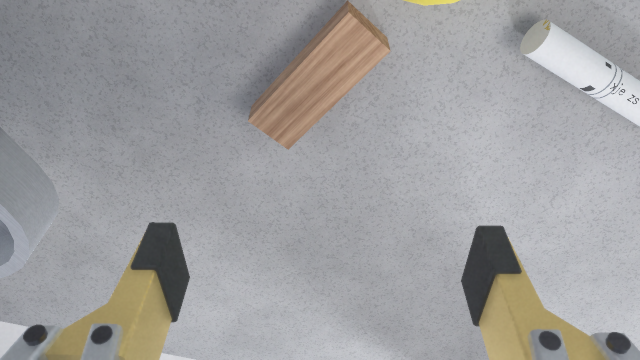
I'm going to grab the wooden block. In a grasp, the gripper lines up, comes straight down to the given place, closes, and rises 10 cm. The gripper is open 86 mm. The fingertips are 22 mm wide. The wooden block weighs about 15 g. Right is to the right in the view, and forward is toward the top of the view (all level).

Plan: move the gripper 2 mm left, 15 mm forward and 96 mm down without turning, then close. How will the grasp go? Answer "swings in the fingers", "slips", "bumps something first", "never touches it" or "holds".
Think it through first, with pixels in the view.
Open fingertips: [226, 67] and [420, 68]
Their height above the table: 9 mm
Way in: clear.
The fingers overlap it by 5 mm from their tips.
Width at the pads: 43 mm
Once gripped, the pads press on it head-on.
Weight: about 15 g
Center of mass: [315, 80], 10 mm horizontally from the middle of where it's gripped
The pads can hold that.
Answer: holds
